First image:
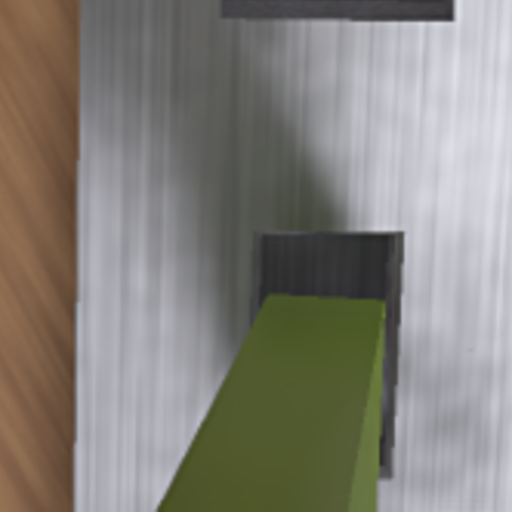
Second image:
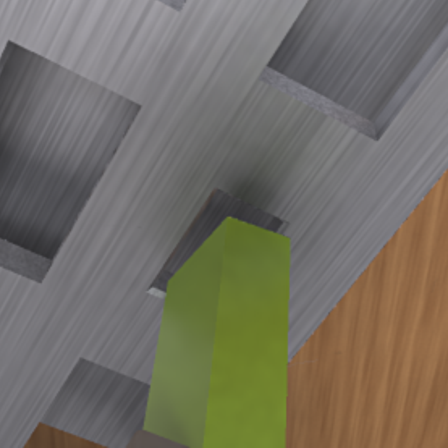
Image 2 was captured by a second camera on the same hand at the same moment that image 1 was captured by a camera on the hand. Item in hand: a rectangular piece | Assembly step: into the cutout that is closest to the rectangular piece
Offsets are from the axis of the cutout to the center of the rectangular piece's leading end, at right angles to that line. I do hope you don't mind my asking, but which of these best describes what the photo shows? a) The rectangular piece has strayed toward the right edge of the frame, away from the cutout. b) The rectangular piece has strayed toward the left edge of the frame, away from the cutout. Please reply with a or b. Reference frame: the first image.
b
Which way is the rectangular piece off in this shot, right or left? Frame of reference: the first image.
It's off to the left.
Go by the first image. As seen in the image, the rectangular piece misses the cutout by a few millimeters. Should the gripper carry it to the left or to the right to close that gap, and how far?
To the right, 0.7 mm
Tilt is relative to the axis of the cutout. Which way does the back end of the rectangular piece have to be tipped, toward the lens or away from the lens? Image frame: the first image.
Away from the lens
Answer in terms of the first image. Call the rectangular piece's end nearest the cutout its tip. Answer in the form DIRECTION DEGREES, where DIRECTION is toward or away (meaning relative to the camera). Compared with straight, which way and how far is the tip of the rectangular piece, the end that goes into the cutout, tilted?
away 17
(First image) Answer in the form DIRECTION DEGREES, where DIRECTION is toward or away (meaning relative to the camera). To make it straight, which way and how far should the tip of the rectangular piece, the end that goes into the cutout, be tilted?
toward 17
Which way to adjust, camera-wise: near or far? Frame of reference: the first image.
Near.
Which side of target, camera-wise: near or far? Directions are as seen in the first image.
Far.
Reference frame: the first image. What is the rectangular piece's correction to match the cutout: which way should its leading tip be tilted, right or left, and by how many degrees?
Left, 7 degrees
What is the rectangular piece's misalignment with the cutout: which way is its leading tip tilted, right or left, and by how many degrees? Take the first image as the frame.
Right, 7 degrees
